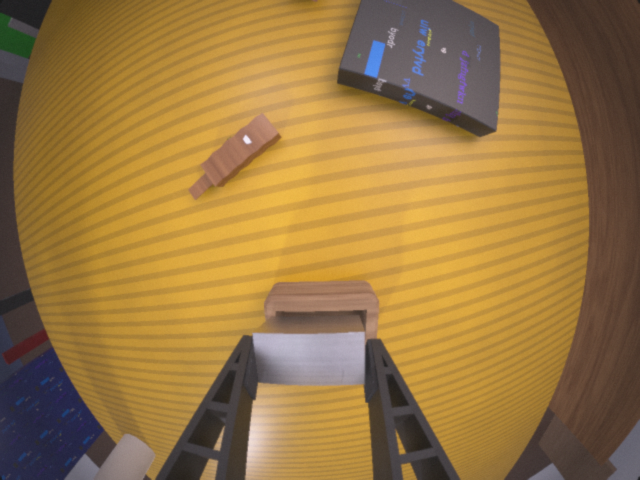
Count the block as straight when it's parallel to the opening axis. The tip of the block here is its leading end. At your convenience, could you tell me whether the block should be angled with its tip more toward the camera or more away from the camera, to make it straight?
Toward

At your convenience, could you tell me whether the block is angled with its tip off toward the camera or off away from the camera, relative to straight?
Away

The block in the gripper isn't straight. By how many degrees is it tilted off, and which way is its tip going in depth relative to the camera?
13°, tip away from the camera

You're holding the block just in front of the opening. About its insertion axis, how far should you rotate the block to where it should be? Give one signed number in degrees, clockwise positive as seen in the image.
+2°

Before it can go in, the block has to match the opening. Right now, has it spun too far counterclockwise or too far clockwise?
counterclockwise

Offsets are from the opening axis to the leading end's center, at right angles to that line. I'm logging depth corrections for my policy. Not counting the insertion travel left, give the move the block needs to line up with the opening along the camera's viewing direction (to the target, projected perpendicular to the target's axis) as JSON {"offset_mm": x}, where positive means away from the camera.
{"offset_mm": -1.3}

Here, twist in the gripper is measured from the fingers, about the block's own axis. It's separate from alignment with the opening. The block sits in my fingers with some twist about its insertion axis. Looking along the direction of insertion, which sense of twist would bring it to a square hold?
Clockwise

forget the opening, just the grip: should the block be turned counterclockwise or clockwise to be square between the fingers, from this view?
clockwise

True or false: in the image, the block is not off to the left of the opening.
False

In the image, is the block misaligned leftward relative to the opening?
Yes

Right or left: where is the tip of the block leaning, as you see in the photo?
right

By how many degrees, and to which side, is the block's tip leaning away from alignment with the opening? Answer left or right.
4 degrees, right
